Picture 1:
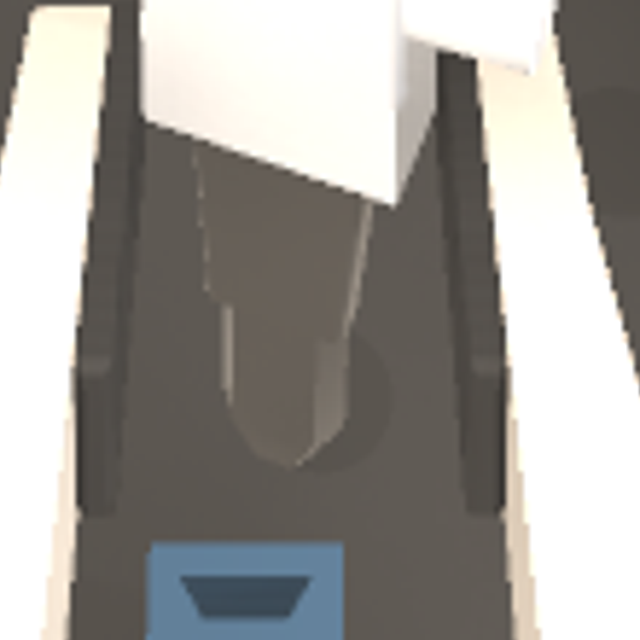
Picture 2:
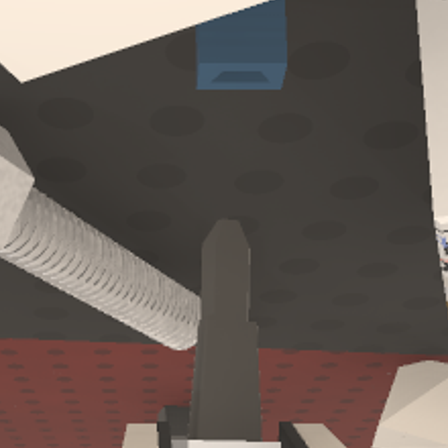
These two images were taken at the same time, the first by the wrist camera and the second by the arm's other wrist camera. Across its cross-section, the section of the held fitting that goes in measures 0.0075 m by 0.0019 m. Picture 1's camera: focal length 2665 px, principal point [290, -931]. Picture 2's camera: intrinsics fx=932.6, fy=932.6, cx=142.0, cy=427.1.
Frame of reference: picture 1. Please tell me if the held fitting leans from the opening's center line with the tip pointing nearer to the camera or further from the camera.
Nearer
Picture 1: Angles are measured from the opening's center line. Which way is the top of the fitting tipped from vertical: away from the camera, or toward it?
away
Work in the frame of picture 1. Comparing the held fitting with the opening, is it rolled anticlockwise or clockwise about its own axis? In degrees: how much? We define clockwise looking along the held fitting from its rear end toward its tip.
21° clockwise
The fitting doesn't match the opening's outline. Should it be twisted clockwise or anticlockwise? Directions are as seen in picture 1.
anticlockwise
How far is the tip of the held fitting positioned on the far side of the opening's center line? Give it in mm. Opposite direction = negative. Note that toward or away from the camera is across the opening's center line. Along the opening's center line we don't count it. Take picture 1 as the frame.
1
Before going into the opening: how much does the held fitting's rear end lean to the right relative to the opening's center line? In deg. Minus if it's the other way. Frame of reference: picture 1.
2
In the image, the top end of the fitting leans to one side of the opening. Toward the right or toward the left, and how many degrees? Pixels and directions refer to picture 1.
Toward the right, 2°
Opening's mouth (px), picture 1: [245, 597]
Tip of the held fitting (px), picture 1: [276, 455]
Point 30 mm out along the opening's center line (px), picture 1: [239, 415]
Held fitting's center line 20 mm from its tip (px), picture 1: [284, 232]
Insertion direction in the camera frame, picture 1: [0.00, 0.73, 0.68]
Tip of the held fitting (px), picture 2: [230, 220]
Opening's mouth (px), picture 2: [241, 76]
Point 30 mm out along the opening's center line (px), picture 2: [246, 269]
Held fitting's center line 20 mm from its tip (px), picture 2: [226, 363]
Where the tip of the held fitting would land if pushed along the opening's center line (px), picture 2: [226, 79]
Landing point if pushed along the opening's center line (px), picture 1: [277, 587]
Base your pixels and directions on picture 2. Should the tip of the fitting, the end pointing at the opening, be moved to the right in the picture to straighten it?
No
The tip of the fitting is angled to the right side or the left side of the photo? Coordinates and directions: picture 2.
It is angled to the right side.
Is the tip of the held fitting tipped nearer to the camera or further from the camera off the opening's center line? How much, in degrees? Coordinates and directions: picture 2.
13° nearer
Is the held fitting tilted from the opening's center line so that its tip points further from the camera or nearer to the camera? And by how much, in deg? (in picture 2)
13° nearer
